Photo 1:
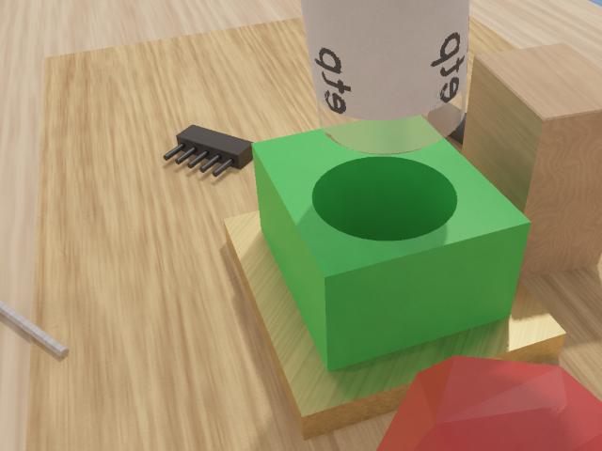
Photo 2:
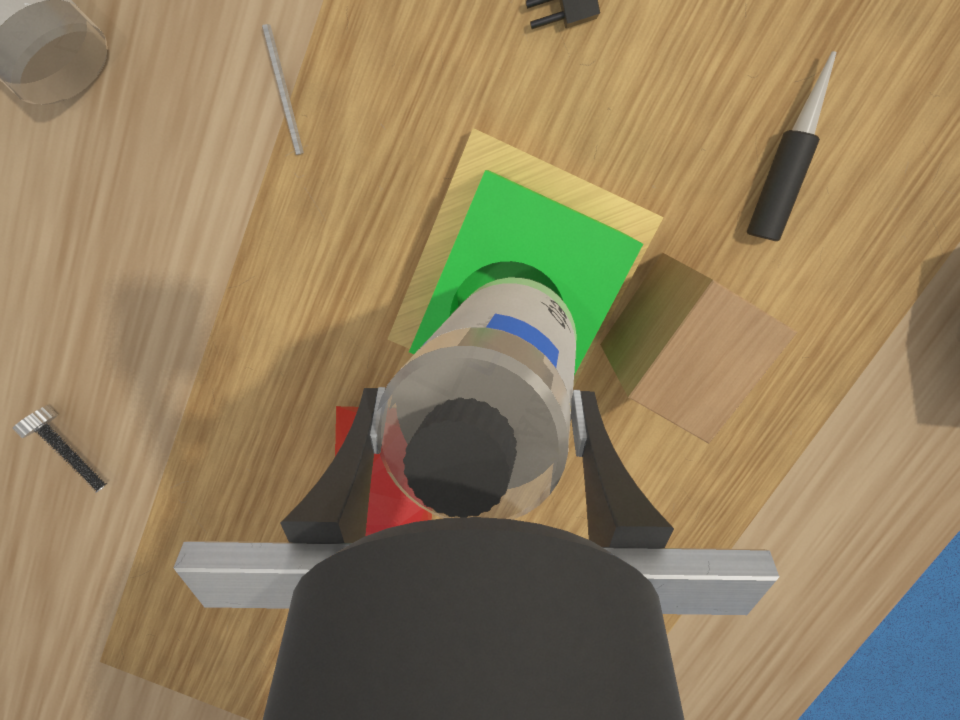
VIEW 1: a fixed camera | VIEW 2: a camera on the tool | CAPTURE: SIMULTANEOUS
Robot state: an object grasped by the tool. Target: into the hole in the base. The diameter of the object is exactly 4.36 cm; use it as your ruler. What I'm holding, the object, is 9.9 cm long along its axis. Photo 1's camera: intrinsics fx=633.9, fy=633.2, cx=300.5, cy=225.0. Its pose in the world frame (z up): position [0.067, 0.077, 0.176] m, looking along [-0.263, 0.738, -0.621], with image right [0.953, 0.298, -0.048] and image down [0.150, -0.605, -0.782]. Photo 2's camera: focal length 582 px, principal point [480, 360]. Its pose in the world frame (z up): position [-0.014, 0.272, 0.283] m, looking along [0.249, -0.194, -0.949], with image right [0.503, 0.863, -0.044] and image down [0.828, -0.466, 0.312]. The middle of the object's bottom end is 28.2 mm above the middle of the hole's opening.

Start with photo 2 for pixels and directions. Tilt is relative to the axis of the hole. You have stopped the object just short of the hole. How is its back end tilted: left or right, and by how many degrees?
Left, 8°
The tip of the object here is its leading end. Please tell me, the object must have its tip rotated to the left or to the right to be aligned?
To the left.
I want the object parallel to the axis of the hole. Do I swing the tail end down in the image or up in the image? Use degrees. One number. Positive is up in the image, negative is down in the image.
0
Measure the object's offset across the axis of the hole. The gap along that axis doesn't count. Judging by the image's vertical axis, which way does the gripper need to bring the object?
Down
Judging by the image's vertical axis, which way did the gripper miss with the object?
Up
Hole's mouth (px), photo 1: [383, 194]
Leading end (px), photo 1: [390, 114]
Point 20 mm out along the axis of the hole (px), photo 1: [385, 142]
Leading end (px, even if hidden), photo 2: [514, 337]
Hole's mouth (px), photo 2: [507, 319]
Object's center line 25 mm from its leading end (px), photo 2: [505, 358]
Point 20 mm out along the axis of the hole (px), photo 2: [507, 332]
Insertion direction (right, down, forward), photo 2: [0.04, -0.31, 0.95]
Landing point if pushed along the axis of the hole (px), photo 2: [514, 317]
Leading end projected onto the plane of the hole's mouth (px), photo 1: [387, 190]
